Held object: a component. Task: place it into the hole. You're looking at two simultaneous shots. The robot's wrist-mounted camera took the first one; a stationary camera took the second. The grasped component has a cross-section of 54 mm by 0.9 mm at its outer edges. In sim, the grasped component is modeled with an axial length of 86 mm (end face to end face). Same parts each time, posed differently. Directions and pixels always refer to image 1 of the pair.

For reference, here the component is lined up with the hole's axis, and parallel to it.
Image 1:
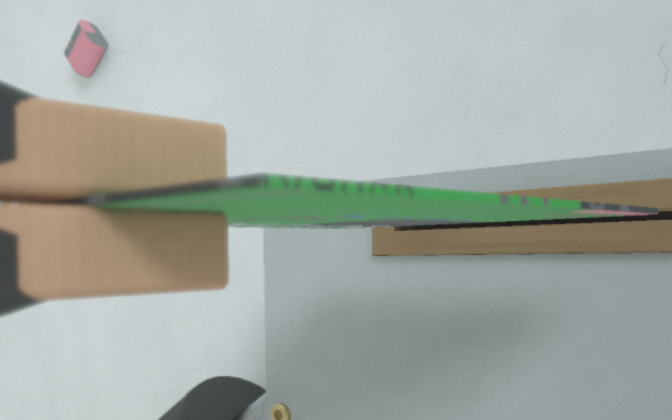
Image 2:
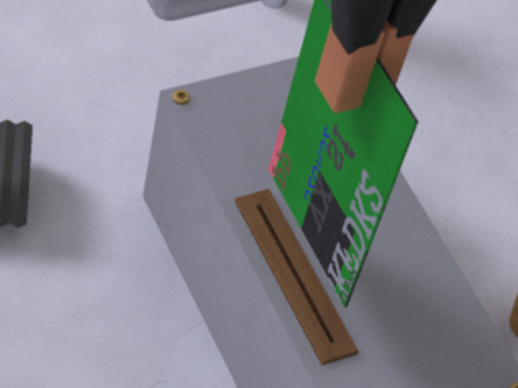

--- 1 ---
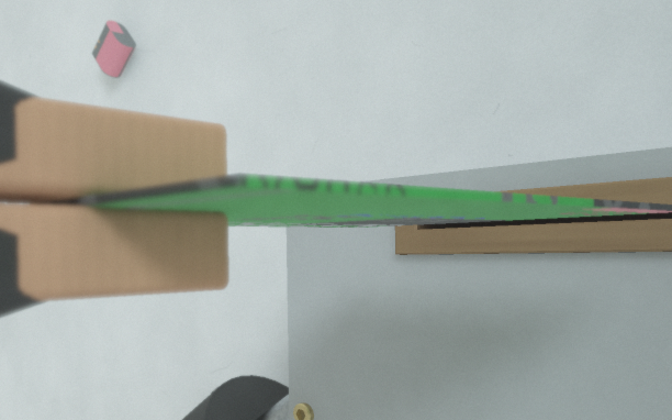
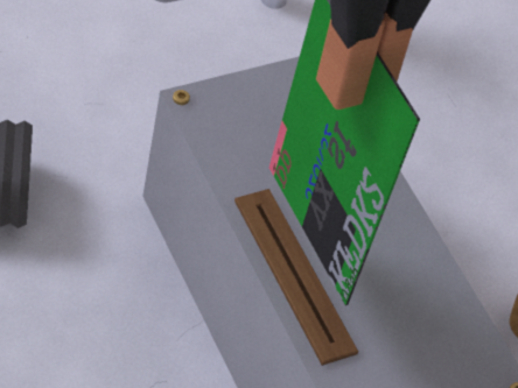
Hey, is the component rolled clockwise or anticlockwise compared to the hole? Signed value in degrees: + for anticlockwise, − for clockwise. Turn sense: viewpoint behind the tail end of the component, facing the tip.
0
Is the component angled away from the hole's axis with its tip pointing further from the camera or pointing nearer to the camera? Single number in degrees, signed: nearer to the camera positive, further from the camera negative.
0
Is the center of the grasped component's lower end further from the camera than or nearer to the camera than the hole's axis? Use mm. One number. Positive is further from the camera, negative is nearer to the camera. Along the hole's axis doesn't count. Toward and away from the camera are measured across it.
0.0
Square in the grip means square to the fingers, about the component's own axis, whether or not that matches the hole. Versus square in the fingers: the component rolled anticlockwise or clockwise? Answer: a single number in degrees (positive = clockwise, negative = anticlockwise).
0
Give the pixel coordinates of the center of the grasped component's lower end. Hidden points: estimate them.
(492, 218)
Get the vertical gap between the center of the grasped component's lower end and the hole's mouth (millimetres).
20.0

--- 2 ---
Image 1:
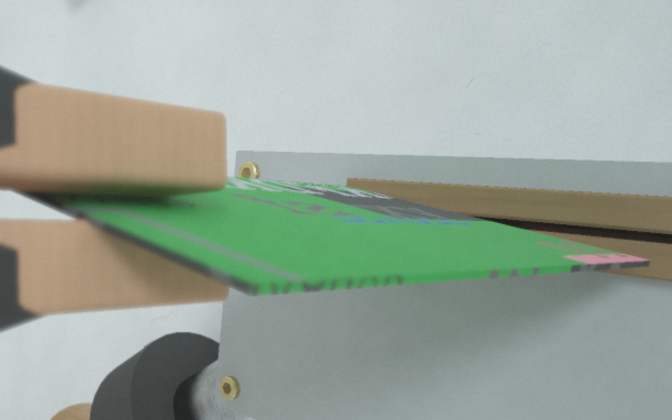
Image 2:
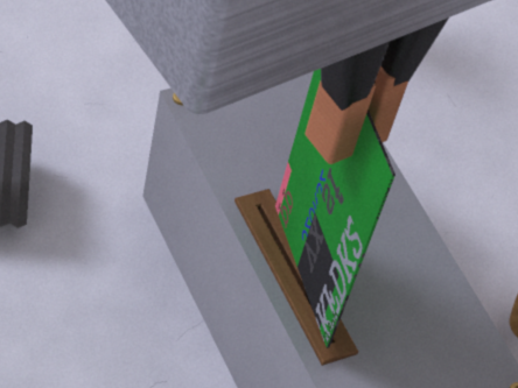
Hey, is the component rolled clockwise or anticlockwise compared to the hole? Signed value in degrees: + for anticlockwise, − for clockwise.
-8
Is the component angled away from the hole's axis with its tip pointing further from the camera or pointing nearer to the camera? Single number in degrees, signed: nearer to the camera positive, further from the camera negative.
0
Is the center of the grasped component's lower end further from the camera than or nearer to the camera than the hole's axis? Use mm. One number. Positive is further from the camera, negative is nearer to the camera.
3.5
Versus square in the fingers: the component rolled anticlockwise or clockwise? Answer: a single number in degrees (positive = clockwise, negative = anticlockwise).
16
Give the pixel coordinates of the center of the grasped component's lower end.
(473, 219)
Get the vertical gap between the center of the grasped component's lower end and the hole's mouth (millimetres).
3.1

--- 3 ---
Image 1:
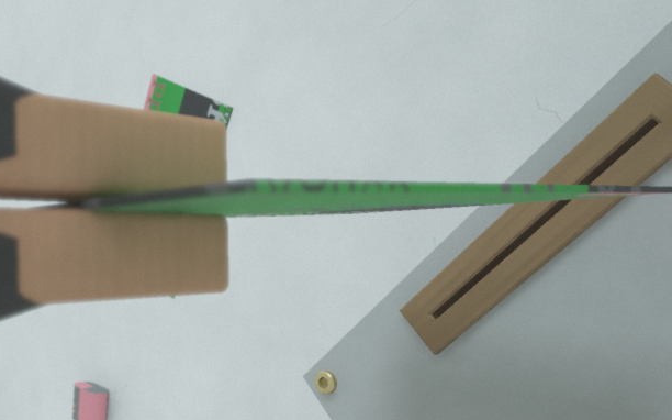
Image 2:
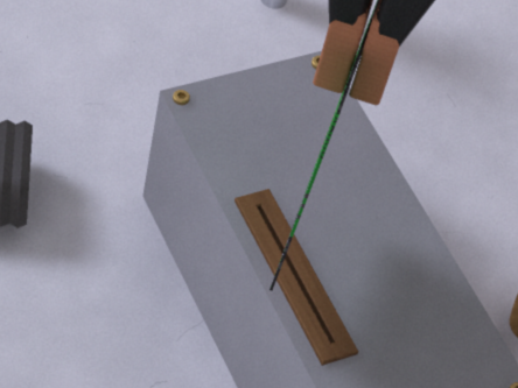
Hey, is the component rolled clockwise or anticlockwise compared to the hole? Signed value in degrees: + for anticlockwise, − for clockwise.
-41
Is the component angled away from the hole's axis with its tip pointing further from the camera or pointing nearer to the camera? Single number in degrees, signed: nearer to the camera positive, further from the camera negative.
1
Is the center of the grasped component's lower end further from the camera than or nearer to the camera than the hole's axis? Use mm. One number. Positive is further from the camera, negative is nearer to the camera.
-1.3
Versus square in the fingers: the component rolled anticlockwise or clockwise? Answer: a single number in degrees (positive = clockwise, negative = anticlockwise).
0
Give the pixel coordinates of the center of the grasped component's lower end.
(484, 202)
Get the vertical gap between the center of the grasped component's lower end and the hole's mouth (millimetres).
22.6
